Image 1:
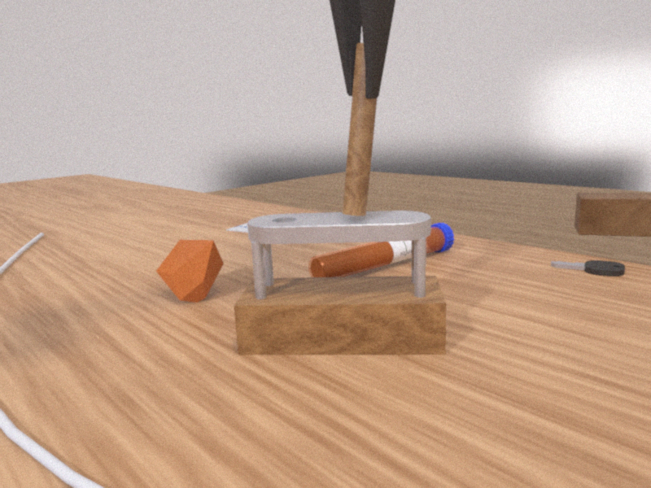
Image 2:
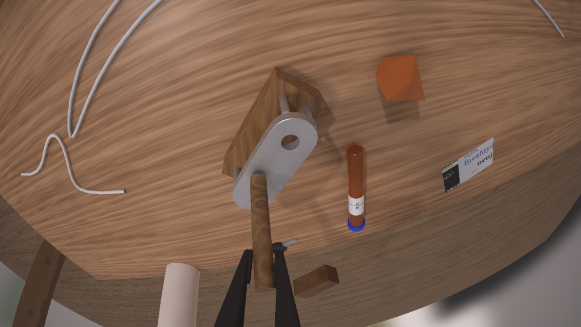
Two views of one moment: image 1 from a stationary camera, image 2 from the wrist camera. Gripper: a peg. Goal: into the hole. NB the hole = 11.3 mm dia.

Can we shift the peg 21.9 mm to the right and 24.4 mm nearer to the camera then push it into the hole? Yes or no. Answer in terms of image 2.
No. Swing the peg's back end 8° nearer to the camera, pivoting on its tip. Then make that move, and push it straight in.
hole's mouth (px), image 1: (284, 219)
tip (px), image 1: (354, 214)
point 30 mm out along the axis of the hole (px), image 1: (280, 154)
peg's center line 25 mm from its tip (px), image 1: (359, 157)
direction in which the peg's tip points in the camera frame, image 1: [-0.08, 0.98, 0.17]
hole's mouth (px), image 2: (290, 142)
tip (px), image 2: (258, 178)
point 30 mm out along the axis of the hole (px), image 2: (296, 176)
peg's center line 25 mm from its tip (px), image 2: (259, 212)
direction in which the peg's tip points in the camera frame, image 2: [-0.12, -0.74, 0.66]
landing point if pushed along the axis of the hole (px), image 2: (258, 176)
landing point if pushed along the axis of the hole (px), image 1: (354, 220)
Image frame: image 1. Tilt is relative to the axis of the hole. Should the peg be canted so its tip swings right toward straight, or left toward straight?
Right
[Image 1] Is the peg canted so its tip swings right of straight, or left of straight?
Left
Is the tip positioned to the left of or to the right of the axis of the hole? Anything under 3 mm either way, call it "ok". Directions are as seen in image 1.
right
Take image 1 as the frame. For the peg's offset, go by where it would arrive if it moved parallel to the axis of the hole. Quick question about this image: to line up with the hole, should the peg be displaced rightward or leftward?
It should be displaced leftward.
